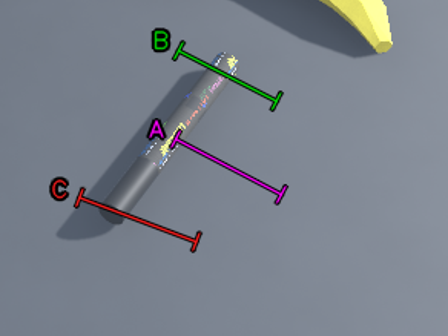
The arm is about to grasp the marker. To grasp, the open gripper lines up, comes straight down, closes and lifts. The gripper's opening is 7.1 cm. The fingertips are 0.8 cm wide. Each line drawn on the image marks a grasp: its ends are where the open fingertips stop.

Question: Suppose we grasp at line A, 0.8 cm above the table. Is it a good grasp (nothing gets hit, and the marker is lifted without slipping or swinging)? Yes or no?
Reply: No
